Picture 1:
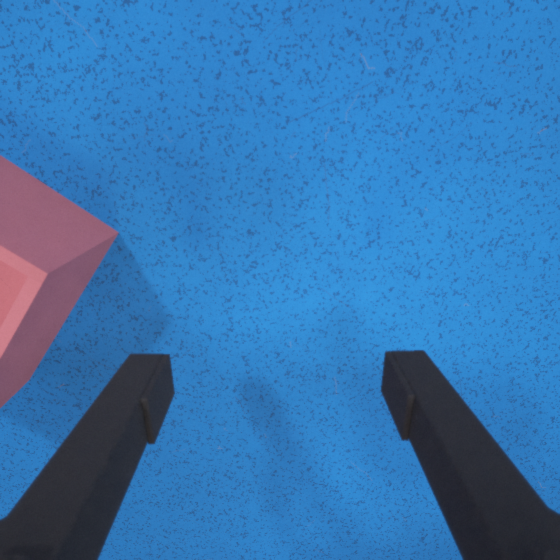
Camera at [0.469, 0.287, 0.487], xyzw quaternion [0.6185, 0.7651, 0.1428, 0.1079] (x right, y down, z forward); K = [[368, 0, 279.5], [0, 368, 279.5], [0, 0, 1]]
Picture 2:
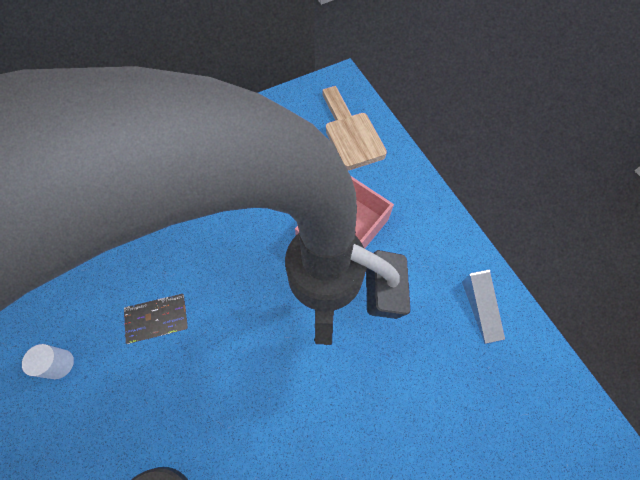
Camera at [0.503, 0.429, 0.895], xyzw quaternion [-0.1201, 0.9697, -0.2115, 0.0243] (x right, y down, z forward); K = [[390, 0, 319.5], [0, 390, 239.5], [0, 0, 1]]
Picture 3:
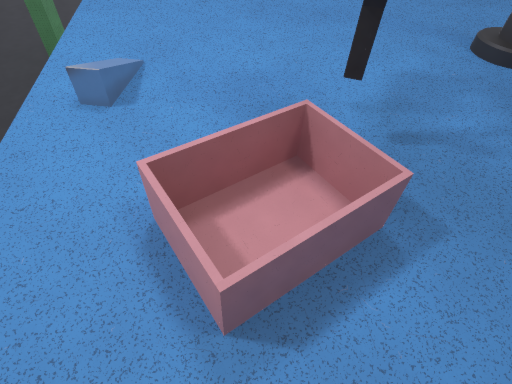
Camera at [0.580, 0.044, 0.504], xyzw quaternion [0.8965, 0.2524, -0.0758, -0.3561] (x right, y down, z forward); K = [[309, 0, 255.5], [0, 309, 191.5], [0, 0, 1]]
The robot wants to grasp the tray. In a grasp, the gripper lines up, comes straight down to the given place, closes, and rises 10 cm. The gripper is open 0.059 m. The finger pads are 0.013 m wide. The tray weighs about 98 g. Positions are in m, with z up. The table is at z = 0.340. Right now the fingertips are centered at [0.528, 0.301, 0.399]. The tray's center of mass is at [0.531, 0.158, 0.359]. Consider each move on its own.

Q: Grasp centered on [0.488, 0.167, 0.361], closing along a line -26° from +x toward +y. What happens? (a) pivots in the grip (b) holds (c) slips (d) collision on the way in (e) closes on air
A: b

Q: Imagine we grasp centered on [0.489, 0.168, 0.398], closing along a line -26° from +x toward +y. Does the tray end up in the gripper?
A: No

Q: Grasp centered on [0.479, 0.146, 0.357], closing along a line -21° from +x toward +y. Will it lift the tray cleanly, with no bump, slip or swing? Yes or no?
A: Yes
